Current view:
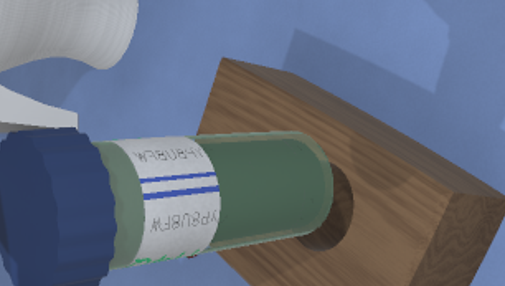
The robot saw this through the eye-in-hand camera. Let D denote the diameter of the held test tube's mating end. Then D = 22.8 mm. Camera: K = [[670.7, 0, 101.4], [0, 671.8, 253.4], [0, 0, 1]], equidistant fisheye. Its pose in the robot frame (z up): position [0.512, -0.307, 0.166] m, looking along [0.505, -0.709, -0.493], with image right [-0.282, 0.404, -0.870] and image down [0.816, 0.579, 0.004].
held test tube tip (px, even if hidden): x=297, y=182
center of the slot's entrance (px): x=319, y=205
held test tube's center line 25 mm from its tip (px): x=209, y=192
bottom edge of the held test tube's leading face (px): x=298, y=229

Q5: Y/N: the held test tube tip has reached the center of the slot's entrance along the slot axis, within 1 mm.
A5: no
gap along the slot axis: 27.0 mm
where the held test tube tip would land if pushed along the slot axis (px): x=371, y=190

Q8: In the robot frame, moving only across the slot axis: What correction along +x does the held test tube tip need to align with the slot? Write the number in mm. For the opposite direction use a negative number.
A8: 12.8

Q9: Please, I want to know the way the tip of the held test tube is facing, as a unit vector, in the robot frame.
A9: [-0.12, -0.07, -0.99]

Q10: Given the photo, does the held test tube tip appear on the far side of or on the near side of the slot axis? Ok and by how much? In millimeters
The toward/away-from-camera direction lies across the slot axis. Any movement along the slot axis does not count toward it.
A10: near side, 17.5 mm

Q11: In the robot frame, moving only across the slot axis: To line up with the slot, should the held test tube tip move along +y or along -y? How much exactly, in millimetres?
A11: -y, 13.0 mm

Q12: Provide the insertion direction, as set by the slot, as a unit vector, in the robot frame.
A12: [0.00, 0.00, -1.00]
